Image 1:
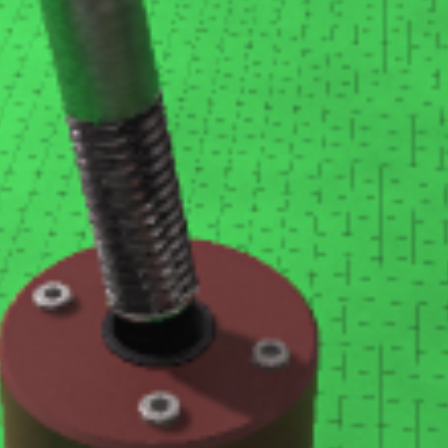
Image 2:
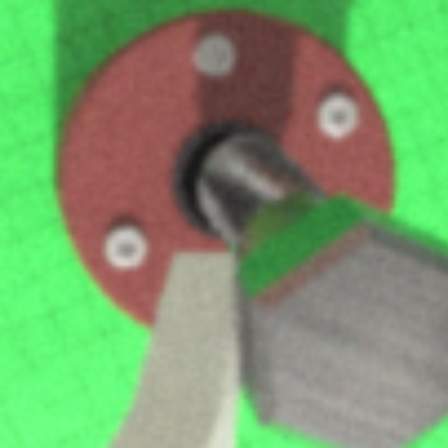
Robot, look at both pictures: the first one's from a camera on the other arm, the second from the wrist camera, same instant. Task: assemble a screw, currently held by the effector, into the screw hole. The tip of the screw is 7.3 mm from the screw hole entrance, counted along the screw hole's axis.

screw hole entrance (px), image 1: (158, 324)
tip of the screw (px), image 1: (154, 295)
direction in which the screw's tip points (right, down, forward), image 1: [0.14, 0.87, 0.48]
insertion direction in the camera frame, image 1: [-0.03, 0.84, 0.55]
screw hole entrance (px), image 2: (232, 181)
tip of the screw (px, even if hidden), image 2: (248, 183)
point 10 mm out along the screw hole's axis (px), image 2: (242, 184)
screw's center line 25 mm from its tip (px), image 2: (278, 225)
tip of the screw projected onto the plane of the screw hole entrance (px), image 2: (241, 181)
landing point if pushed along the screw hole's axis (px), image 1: (154, 328)
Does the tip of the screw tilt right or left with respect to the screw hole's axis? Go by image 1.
right
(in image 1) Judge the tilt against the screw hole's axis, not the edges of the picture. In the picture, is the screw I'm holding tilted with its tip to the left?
No
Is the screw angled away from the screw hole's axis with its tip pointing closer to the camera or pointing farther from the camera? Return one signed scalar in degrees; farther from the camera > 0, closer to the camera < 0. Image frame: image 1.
-5
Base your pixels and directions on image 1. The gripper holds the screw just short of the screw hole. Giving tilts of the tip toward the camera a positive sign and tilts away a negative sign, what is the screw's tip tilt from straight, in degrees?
+5°
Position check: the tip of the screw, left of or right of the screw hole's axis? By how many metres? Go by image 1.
0.0008 m left
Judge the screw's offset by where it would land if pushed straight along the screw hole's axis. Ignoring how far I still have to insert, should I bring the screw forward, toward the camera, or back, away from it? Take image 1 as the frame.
I should bring it back.
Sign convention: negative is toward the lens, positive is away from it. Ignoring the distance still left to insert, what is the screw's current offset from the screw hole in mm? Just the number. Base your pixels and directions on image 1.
-1.2
